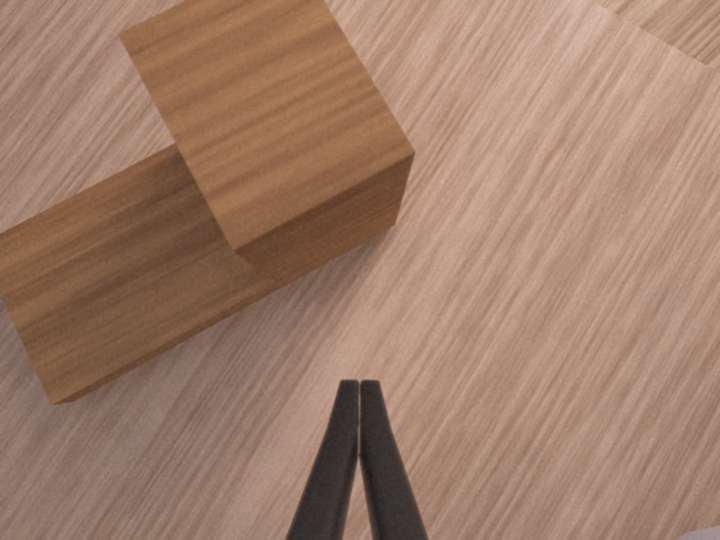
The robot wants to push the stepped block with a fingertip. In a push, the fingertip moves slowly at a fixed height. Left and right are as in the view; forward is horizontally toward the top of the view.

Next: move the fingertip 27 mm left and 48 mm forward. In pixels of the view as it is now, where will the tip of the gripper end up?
[251, 200]

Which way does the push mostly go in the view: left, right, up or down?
up

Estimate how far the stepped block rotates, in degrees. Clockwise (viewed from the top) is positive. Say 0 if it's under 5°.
0

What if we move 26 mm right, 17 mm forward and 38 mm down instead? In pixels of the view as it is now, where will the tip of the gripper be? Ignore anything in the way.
[443, 330]
